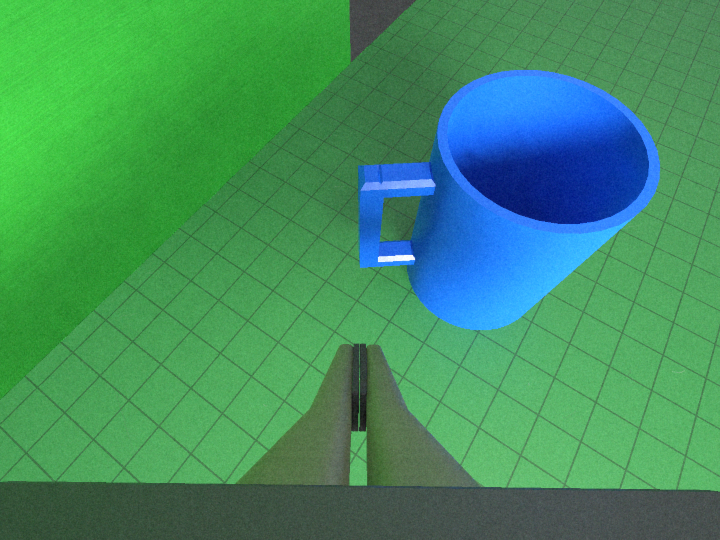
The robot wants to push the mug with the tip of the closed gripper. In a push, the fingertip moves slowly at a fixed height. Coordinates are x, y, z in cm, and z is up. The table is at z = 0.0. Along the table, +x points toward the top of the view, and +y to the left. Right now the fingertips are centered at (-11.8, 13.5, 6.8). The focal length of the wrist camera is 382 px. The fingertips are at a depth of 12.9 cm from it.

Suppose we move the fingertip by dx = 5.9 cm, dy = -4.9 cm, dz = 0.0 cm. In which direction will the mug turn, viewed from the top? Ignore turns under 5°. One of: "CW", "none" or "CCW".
none
